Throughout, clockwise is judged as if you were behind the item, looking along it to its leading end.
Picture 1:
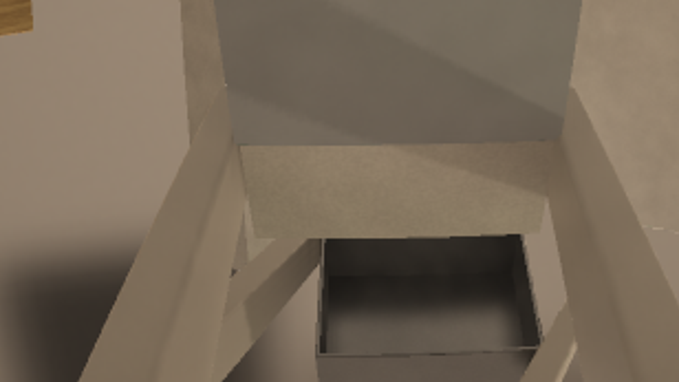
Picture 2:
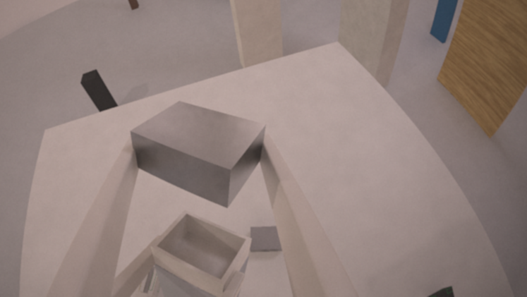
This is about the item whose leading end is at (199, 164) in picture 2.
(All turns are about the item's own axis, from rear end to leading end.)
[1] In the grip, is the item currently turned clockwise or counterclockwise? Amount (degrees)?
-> clockwise, 32 deg
